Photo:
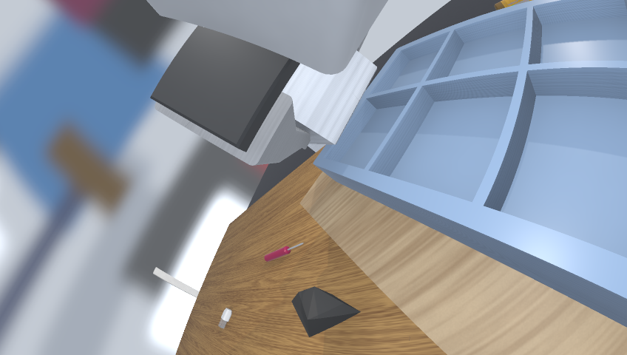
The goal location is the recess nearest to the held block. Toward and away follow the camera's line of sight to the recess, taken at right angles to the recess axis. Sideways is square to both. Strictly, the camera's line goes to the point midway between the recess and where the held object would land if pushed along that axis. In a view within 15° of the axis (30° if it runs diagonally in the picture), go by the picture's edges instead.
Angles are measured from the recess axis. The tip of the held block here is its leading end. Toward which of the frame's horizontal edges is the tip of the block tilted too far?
Toward the top edge
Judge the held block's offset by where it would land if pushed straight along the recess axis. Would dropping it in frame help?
No
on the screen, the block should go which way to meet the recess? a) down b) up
b
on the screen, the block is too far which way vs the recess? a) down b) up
a
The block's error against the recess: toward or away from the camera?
Away
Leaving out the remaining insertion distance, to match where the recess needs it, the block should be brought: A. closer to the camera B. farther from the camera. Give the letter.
A
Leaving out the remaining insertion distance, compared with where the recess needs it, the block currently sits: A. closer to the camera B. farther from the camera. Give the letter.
B
